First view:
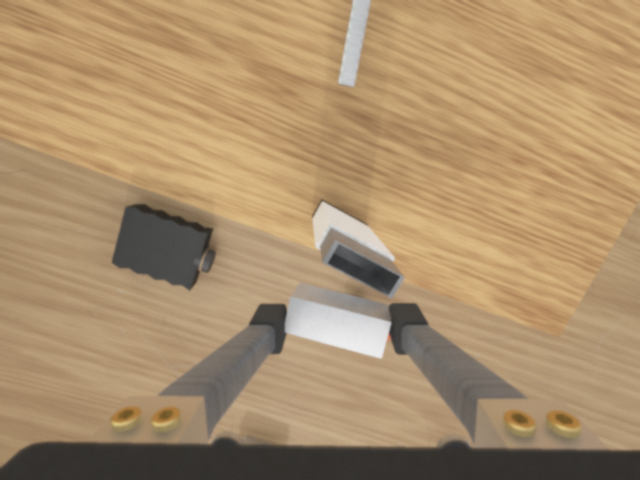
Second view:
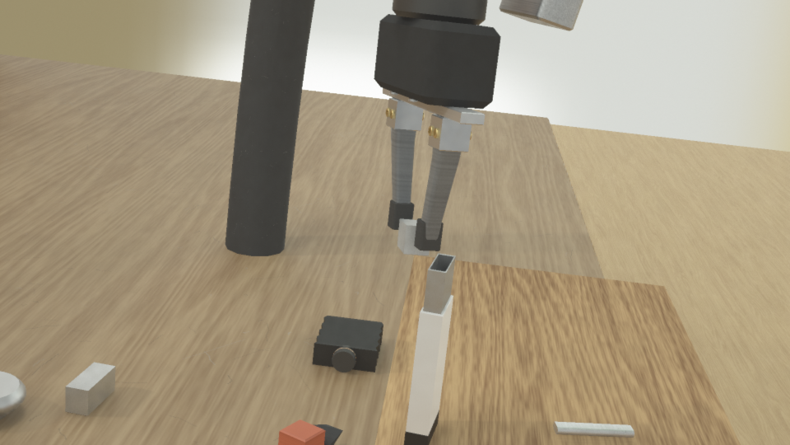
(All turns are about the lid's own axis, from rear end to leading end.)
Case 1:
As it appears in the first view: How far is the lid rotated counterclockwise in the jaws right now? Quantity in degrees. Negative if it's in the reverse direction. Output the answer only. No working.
-13.0
